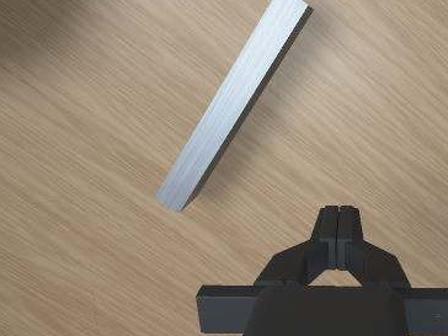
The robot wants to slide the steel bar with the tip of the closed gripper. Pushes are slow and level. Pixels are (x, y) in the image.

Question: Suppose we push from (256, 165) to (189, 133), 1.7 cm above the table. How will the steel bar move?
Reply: It slides, and turns clockwise by about 25° (seen from above).
